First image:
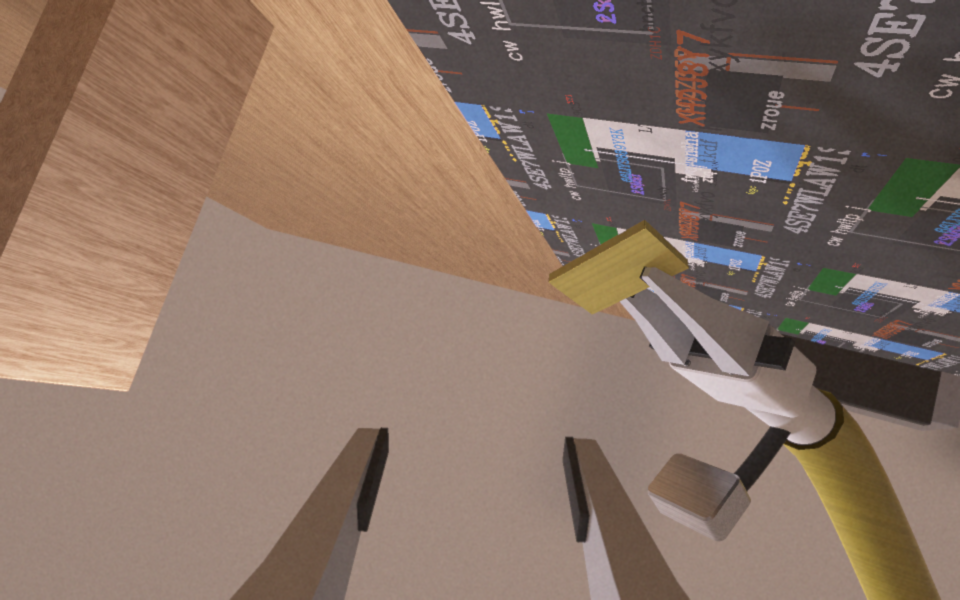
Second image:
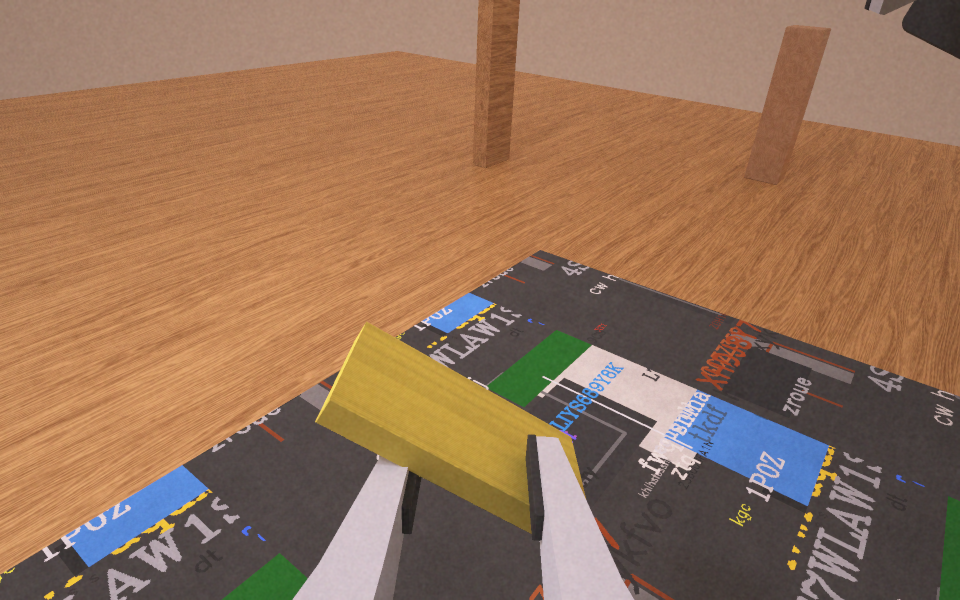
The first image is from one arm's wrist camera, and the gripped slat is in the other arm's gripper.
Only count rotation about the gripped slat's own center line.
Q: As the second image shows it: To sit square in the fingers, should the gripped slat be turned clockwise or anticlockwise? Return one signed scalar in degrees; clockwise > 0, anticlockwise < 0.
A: -30
